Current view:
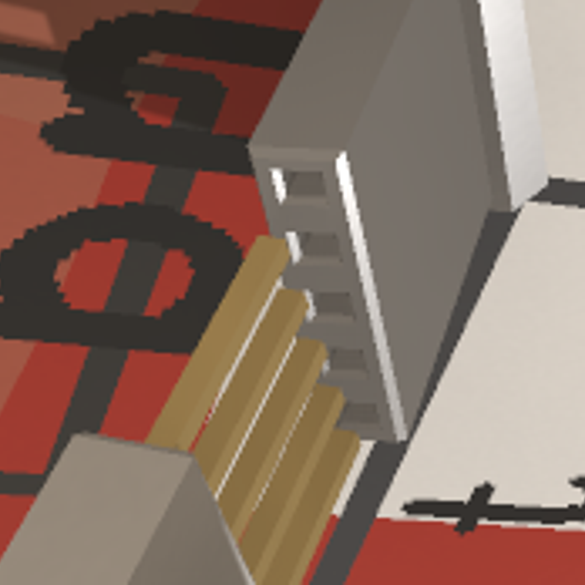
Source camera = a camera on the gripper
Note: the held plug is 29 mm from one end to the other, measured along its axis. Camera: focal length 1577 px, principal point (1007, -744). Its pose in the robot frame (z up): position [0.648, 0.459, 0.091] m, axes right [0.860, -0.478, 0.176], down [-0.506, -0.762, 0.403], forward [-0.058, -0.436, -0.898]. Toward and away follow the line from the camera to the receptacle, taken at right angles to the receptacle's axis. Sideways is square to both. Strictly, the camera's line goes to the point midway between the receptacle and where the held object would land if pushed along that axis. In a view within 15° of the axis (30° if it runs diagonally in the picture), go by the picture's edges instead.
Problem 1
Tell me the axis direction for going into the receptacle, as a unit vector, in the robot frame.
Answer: [0.18, -0.11, -0.98]
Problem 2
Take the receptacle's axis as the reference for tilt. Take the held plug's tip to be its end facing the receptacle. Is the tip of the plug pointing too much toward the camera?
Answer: Yes
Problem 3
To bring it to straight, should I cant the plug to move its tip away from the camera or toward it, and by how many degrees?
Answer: Tip away from the camera, 7°
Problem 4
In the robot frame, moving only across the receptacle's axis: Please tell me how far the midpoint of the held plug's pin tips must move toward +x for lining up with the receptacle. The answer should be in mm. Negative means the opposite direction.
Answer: 1.3
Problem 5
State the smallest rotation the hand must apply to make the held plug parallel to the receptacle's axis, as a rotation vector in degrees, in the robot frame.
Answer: [-1, 8, -1]
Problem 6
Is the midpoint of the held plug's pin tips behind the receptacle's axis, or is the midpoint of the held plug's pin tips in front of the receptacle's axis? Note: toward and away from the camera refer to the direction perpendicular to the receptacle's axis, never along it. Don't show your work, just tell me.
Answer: behind
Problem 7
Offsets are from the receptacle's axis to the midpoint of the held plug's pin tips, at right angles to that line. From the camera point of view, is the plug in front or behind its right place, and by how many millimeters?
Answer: Behind, 1.6 mm
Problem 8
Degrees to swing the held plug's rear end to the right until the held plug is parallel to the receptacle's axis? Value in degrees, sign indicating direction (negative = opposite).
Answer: 4
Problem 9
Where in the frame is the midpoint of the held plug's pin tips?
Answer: (313, 346)
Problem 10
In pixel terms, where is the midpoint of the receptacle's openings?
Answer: (329, 307)
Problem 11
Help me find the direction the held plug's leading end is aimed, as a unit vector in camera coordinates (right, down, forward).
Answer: [0.15, -0.48, 0.86]
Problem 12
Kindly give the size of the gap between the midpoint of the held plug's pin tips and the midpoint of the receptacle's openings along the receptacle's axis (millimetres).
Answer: 1.2 mm
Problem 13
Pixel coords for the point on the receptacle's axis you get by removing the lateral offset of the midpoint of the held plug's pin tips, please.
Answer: (319, 330)
